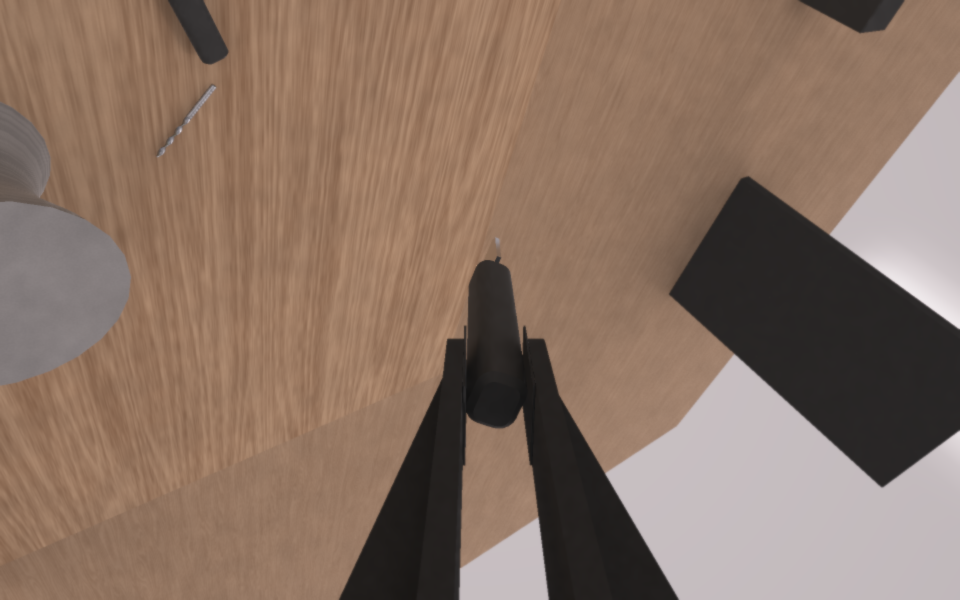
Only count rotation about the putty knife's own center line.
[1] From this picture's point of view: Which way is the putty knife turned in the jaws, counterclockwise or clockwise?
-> Clockwise
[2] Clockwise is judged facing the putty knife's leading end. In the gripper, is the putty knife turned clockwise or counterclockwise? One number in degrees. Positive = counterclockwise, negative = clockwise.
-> +21
